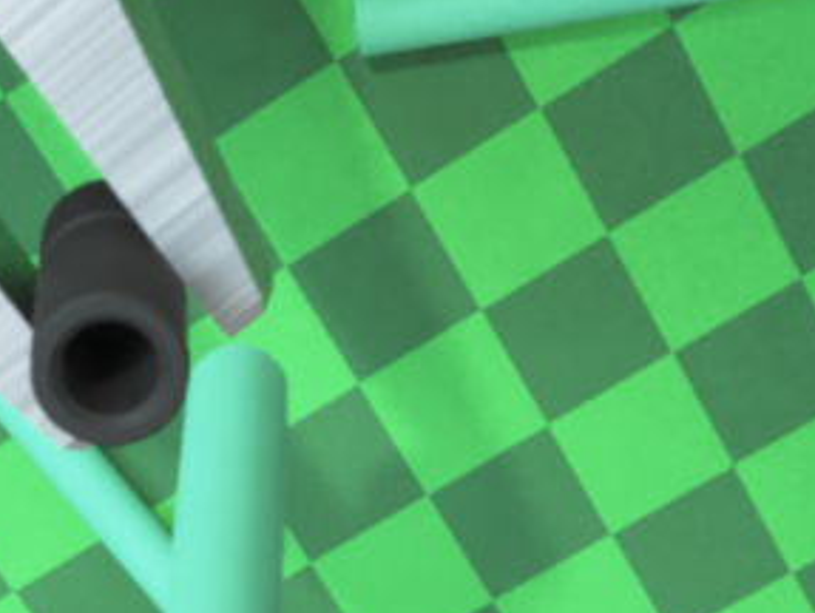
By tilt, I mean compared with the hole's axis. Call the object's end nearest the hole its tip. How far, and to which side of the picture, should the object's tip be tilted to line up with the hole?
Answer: 4° to the left
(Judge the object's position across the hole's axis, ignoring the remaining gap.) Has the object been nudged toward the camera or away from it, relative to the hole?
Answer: Toward it
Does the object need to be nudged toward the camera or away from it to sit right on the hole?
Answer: Away from it
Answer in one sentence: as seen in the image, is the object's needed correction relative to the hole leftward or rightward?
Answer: Its needed correction is leftward.
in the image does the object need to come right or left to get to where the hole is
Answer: left
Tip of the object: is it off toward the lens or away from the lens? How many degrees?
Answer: Toward the lens, 2°
